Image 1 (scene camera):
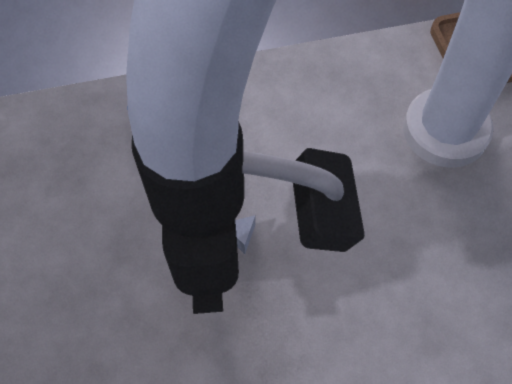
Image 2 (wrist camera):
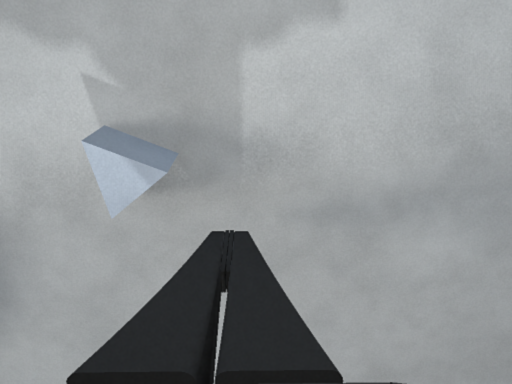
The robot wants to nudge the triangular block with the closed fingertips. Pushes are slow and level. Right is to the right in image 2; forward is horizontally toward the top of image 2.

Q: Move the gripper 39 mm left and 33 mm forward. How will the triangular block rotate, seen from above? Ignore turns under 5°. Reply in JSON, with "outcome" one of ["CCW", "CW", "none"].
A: {"outcome": "CCW"}

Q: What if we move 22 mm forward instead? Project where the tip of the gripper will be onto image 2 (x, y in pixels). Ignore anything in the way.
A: (228, 191)
